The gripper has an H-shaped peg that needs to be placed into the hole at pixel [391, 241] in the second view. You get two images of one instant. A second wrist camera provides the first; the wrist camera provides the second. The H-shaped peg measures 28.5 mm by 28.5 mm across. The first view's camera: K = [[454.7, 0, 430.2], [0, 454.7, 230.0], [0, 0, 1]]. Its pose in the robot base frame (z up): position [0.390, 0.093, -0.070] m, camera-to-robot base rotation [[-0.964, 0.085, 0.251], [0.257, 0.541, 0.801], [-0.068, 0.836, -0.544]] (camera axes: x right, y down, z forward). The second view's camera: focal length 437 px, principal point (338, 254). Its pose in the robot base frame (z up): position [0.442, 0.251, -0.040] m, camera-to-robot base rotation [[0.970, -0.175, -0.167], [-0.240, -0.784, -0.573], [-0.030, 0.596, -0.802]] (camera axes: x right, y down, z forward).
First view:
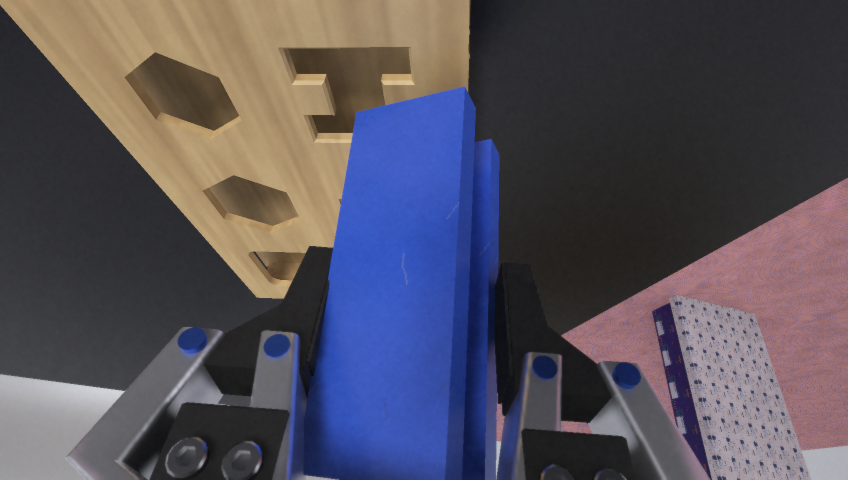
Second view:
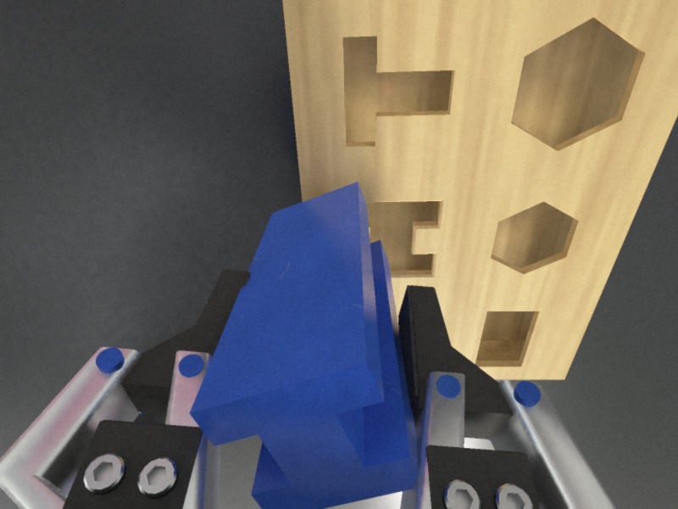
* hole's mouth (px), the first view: (356, 100)
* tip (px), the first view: (431, 134)
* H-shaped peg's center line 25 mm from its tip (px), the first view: (424, 220)
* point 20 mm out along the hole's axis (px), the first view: (343, 158)
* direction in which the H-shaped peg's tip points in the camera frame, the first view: [0.07, -0.91, 0.41]
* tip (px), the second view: (331, 236)
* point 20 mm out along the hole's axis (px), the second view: (396, 279)
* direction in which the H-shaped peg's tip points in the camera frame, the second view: [0.02, -0.47, 0.88]
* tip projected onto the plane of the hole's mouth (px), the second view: (332, 227)
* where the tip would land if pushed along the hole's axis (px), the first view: (433, 119)
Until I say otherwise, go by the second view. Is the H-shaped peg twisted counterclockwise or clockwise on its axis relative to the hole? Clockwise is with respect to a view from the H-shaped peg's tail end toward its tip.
counterclockwise
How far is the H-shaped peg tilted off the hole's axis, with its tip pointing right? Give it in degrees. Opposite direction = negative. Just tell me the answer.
-1
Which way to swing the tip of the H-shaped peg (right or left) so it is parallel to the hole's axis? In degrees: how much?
1 degree right
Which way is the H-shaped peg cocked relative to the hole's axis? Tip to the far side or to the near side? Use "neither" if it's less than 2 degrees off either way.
far side
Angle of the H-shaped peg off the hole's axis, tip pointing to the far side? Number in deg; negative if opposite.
9
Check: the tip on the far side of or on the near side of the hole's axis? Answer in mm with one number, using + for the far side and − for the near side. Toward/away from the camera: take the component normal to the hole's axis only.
-6.5
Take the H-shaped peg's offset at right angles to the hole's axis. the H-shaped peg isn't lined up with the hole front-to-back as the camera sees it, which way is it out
forward, toward the camera
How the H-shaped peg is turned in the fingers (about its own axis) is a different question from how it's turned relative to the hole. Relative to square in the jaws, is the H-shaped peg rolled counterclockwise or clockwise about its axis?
counterclockwise
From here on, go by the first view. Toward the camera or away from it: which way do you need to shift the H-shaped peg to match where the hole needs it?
Toward
